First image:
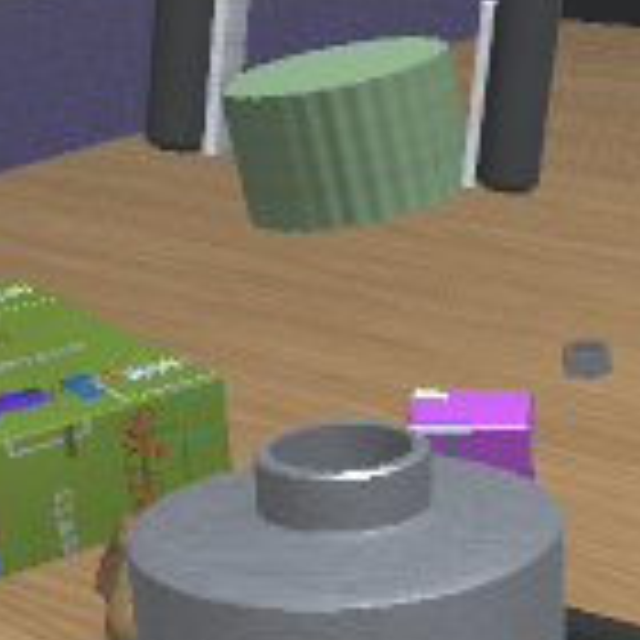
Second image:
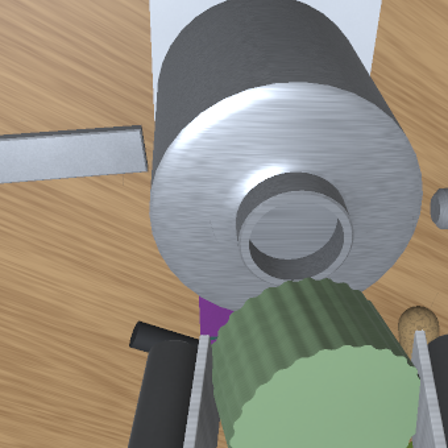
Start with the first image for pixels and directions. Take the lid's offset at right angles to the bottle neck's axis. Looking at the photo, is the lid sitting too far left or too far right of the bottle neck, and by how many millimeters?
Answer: Too far right, 5.3 mm
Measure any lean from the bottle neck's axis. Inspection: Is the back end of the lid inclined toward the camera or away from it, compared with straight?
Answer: The back end is inclined 4° toward the camera.
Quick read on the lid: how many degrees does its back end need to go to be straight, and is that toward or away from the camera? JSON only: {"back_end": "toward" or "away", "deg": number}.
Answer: {"back_end": "away", "deg": 4}
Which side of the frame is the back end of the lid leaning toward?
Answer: Left
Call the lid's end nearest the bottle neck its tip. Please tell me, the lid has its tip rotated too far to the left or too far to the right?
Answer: Too far to the right.
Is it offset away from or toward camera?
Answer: Toward
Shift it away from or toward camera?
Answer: Away
